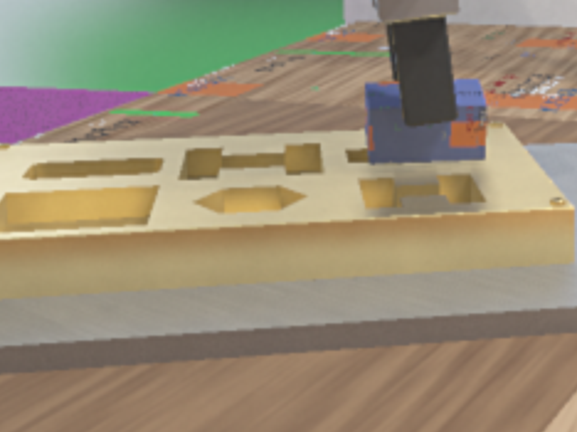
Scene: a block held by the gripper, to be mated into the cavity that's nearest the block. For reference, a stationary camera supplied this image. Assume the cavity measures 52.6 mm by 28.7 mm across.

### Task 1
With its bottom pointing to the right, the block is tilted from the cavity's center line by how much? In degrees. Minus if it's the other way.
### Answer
-1

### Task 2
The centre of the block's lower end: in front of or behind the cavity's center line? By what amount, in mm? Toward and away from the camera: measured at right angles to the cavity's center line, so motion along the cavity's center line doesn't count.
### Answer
Hard to tell from this view: somewhere between 31.0 mm in front and 10.0 mm in front. A closer look or another angle would help.

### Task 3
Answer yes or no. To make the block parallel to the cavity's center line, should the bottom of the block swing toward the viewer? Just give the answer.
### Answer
Yes
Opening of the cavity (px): (404, 153)
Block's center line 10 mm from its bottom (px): (425, 129)
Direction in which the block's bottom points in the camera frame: [-0.04, 0.90, 0.43]
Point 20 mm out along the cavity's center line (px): (403, 110)
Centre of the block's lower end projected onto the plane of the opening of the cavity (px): (425, 160)
